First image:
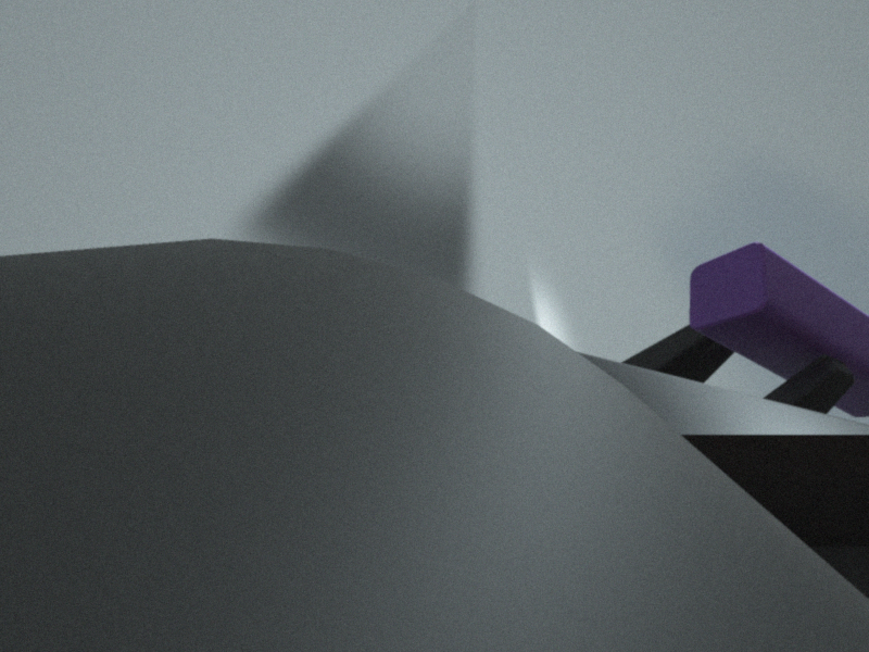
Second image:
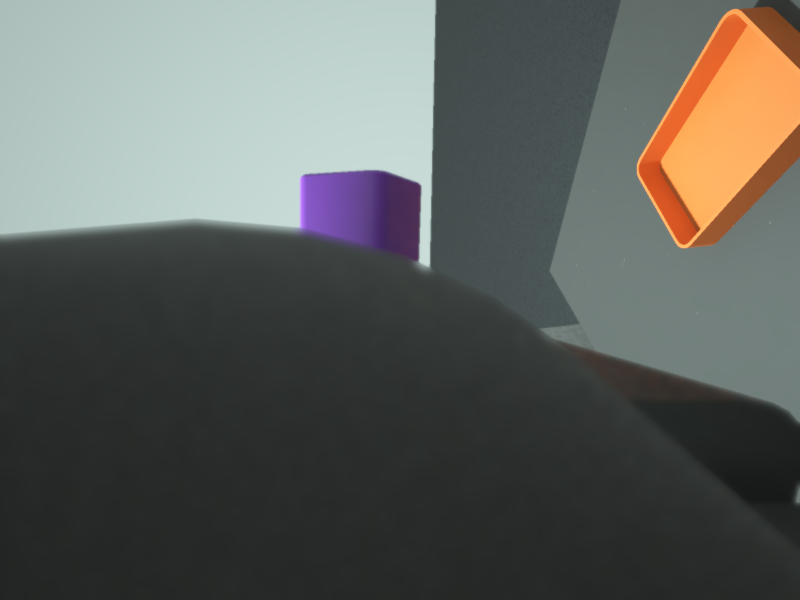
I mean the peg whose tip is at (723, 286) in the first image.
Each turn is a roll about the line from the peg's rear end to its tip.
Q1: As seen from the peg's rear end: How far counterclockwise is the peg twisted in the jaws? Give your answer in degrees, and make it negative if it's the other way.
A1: +27
